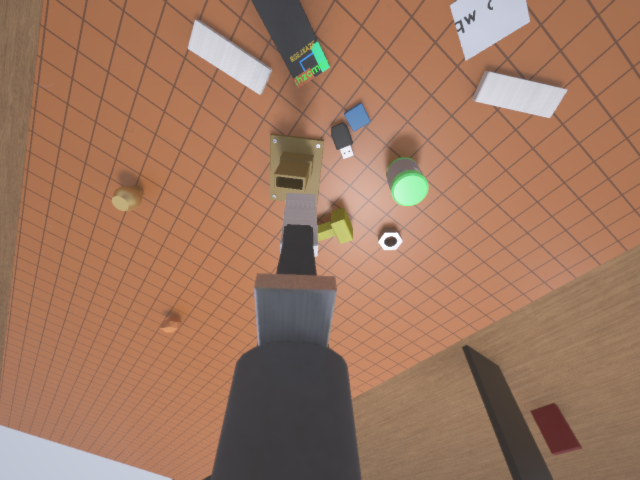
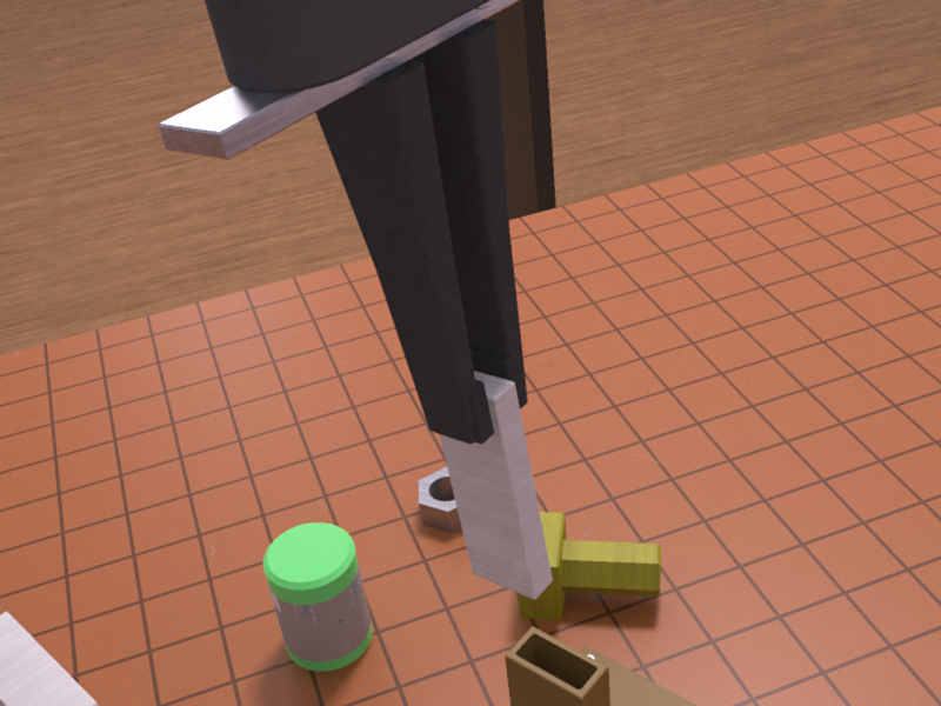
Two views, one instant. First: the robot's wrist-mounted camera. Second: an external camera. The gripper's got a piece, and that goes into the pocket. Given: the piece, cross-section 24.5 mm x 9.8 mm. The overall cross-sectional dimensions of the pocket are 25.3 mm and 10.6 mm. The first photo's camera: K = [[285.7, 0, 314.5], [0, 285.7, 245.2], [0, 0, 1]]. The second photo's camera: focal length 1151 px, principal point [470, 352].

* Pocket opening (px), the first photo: [289, 183]
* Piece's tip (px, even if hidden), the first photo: [301, 198]
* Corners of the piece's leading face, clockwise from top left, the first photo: [287, 193], [314, 194], [314, 203], [287, 202]
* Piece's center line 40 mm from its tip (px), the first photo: [300, 222]
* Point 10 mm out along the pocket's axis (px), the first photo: [287, 187]
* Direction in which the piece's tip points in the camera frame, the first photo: [-0.02, -0.58, 0.81]
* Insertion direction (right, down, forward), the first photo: [0.09, -0.57, 0.81]
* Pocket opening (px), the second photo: [556, 660]
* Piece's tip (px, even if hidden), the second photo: [512, 578]
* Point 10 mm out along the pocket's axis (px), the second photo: [554, 639]
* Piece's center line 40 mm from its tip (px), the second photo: [490, 477]
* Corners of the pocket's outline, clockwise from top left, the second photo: [533, 632], [599, 667], [579, 690], [514, 654]
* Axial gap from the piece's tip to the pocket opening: 29.0 mm
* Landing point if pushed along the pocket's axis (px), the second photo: [519, 640]
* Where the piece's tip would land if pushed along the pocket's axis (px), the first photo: [304, 185]
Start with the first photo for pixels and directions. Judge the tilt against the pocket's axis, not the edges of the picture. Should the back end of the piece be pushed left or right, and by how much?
Left, 6°
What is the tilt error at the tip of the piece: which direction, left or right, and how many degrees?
Left, 6°
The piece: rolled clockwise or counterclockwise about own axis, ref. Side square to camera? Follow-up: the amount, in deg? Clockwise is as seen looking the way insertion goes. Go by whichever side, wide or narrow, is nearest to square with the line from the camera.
0°
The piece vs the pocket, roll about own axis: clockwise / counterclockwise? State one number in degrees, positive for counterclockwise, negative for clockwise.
1
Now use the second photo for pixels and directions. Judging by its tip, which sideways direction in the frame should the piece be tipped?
Left
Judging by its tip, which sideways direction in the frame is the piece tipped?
Right
